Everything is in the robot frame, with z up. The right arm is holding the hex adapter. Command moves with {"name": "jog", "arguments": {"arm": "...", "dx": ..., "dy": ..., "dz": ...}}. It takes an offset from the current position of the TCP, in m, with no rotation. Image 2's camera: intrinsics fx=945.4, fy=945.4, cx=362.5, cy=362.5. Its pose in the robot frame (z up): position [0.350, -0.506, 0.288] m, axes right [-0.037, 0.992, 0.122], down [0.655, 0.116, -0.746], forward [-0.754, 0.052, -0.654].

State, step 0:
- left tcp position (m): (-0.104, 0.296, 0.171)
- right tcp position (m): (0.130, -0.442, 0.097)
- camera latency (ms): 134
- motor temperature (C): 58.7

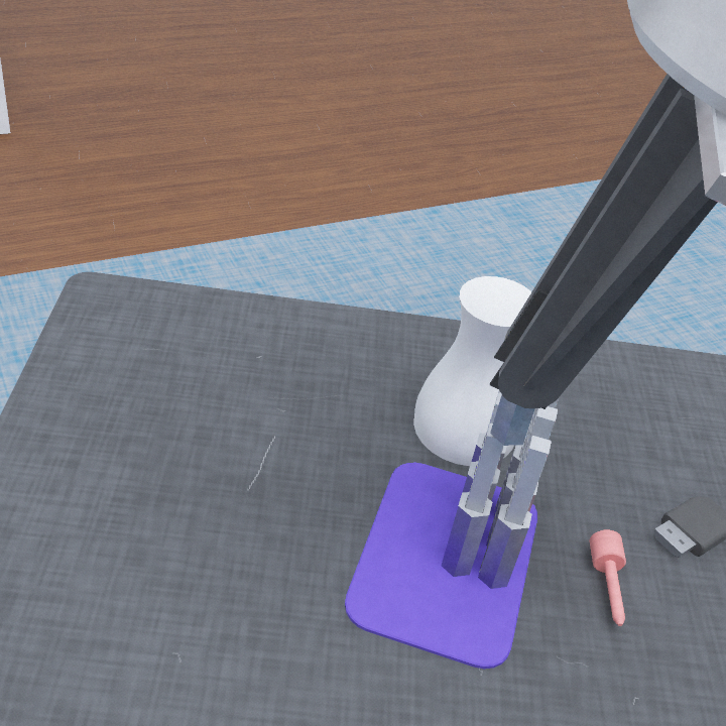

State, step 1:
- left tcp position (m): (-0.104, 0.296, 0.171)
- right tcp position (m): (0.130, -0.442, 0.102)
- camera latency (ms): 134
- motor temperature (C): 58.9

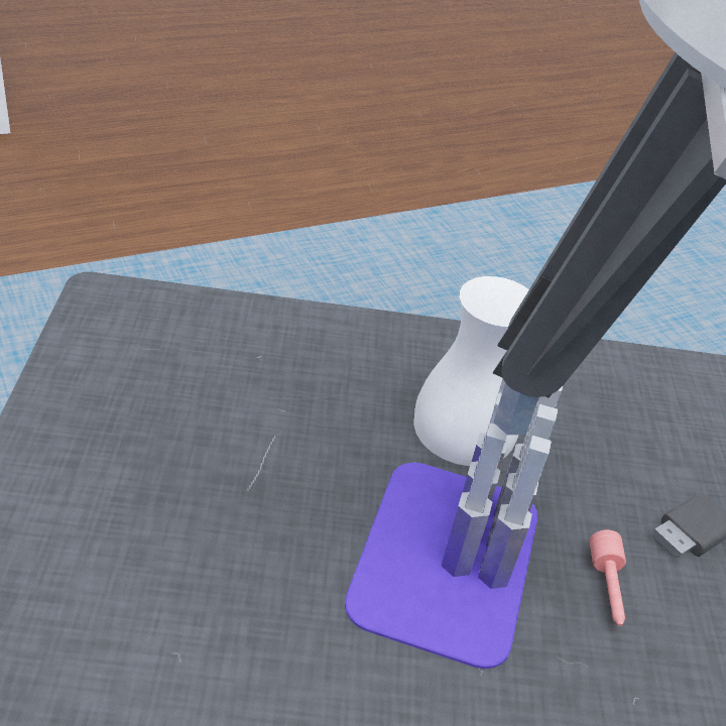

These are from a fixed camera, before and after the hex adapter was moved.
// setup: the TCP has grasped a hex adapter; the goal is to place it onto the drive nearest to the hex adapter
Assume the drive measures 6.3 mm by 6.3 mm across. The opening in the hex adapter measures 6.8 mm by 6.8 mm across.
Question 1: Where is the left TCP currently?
(-0.104, 0.296, 0.171)

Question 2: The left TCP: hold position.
{"name": "jog", "arguments": {"arm": "left", "dx": 0.000, "dy": 0.000, "dz": 0.000}}

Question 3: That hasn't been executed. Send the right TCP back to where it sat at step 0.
{"name": "jog", "arguments": {"arm": "right", "dx": 0.000, "dy": 0.000, "dz": -0.005}}
